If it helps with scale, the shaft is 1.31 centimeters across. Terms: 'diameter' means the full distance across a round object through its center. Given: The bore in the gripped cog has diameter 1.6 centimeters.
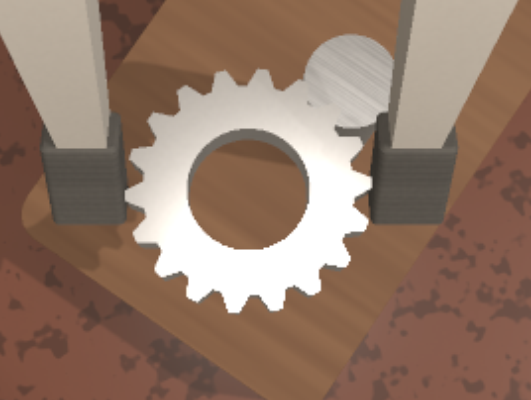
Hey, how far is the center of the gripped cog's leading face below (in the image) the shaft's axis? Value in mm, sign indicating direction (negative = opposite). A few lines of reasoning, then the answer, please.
Leading end at (248, 197), shaft at (351, 81)
Gap along the axis ≈ 0.5 mm
Pushed straight on, it lands at (248, 197)
Its miss has a component of 116.7 px toward the bottom of the picture
Scale that way ≈ 7.2 px/mm
Offset = 116.7 / 7.2 = 16.2 mm
Answer: 16.2
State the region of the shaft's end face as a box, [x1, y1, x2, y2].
[304, 34, 398, 128]
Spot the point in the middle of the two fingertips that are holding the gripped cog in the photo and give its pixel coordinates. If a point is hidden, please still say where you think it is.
(248, 206)
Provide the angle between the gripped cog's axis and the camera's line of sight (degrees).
7
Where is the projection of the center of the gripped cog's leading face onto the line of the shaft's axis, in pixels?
(351, 80)
